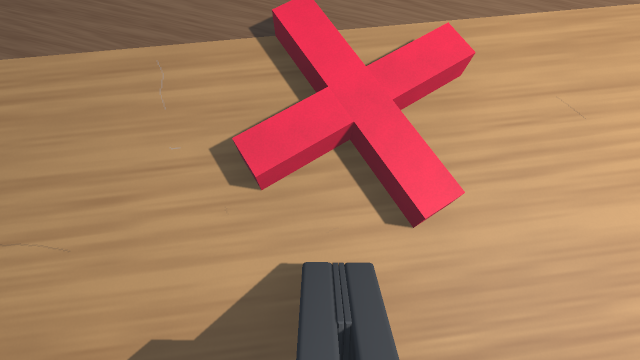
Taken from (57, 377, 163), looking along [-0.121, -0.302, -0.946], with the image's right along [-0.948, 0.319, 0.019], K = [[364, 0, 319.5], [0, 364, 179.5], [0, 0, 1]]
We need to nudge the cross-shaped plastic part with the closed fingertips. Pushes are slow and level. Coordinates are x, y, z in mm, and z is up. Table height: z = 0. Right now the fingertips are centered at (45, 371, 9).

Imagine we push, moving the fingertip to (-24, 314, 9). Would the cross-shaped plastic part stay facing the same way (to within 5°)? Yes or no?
No

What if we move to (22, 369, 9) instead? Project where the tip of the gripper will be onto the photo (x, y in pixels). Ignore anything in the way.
(386, 257)
